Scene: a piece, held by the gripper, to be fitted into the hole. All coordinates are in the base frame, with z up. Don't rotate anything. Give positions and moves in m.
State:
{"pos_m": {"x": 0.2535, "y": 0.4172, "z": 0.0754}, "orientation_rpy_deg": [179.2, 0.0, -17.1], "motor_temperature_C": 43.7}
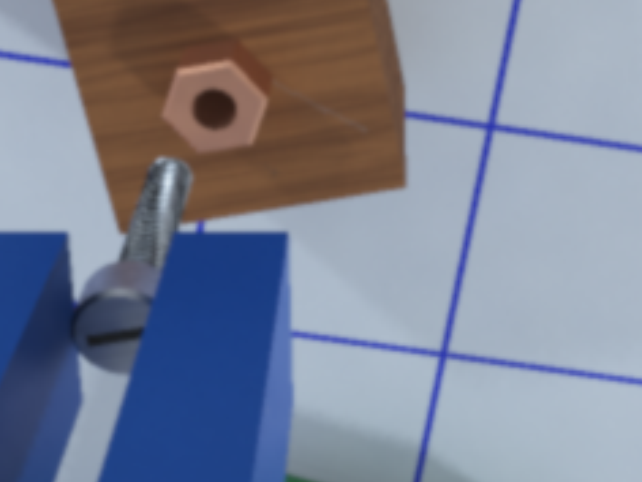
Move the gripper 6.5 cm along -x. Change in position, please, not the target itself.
{"x": -0.0650, "y": 0.0000, "z": 0.0000}
